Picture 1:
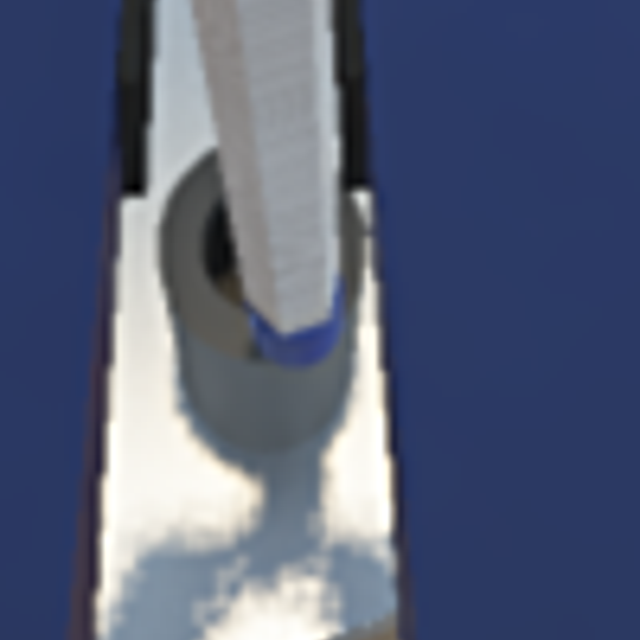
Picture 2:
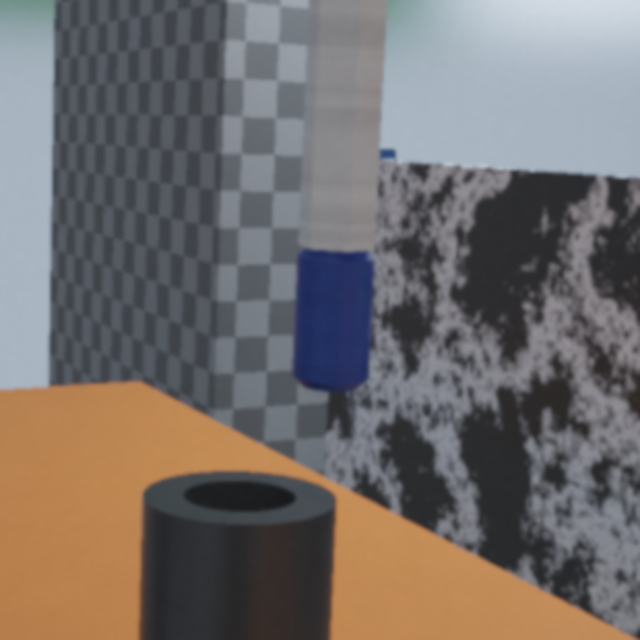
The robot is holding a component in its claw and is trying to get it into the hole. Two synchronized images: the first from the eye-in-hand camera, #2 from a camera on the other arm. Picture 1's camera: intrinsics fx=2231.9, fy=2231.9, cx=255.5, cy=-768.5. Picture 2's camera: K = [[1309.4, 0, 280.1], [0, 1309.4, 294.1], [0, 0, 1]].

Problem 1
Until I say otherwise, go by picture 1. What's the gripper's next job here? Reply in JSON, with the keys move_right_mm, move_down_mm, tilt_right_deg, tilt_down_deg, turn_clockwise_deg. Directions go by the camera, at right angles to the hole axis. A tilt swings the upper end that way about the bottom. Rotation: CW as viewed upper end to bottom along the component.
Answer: {"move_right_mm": -3.0, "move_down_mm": -8.4, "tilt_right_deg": 1, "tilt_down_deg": 0, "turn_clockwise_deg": 0}
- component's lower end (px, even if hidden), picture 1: x=296, y=320
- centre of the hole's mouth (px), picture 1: x=262, y=244
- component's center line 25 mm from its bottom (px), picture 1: x=289, y=250
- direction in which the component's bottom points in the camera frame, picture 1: [0.04, 0.60, 0.80]
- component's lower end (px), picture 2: x=330, y=386
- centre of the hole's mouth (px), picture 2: x=239, y=495
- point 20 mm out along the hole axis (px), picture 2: x=246, y=293
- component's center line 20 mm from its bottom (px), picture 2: x=339, y=184
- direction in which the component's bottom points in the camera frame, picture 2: [-0.04, 0.99, 0.15]
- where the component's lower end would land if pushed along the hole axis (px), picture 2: x=325, y=491
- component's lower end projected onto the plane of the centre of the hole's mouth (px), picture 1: x=296, y=347
